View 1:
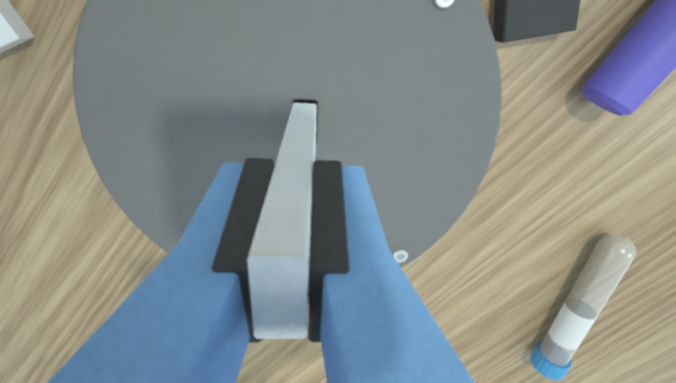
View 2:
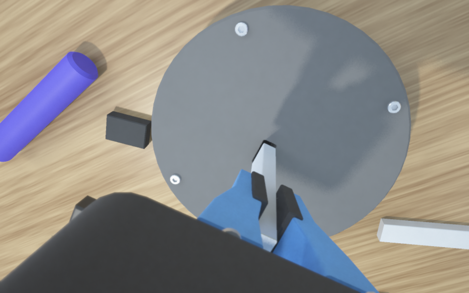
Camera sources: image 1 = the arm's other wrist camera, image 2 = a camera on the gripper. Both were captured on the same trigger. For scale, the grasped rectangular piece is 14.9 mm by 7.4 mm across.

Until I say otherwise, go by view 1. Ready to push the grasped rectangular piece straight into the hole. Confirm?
Yes. It's lined up and straight, so guide it straight in.
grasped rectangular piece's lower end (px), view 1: [304, 126]
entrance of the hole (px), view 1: [304, 123]
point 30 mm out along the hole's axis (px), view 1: [299, 158]
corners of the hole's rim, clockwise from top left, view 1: [292, 99], [317, 100], [316, 146], [292, 145]
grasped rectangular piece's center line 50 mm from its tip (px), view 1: [293, 205]
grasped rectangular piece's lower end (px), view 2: [263, 156]
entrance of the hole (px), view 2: [264, 153]
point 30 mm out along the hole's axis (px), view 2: [262, 180]
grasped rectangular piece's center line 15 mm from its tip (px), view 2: [262, 169]
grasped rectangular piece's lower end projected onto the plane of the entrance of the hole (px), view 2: [263, 154]
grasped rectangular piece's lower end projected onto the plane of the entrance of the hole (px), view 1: [304, 123]
